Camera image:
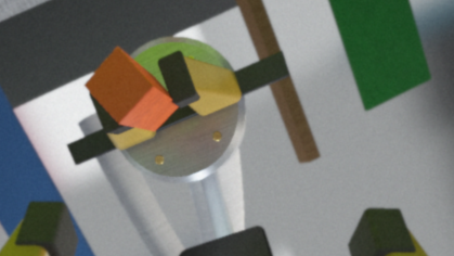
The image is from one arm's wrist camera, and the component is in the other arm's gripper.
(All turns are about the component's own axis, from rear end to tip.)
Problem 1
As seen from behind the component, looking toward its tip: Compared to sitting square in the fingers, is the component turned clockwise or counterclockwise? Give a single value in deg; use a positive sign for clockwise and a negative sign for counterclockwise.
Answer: 22
